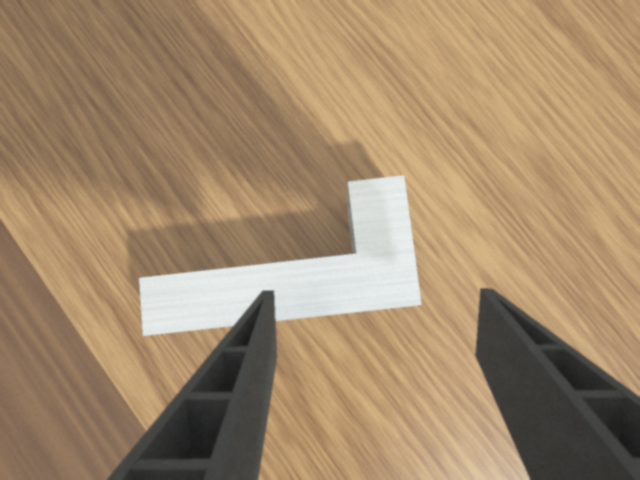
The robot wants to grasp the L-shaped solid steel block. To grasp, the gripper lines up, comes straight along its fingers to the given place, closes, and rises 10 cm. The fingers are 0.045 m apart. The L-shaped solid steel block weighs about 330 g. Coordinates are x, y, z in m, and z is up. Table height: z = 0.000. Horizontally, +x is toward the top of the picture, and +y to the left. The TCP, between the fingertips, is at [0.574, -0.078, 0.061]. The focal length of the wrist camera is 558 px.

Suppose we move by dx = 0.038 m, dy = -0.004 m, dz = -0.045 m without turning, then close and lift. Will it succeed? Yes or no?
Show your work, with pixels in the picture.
Open fingertips: [305, 199] and [449, 197]
Their height above the table: 0.015 m
Way in: clear.
The fingers overlap it by 0.014 m from their tips.
Width at the pads: 0.018 m
Once gripped, the pads press on it head-on.
Weight: about 330 g
Center of mass: [302, 277]
The pads can hold that.
Answer: Yes

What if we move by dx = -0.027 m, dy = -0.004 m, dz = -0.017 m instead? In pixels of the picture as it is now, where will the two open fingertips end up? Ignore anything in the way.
[298, 432] and [480, 431]

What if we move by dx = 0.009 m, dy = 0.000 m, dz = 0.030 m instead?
[259, 272] and [520, 270]

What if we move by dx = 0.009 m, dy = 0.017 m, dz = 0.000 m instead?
[199, 286] and [398, 284]

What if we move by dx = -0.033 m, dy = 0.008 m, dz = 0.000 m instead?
[237, 478] and [445, 478]

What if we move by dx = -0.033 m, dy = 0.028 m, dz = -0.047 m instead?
[196, 432] and [346, 431]

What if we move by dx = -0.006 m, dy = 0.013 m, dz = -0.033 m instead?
[240, 342] and [400, 341]
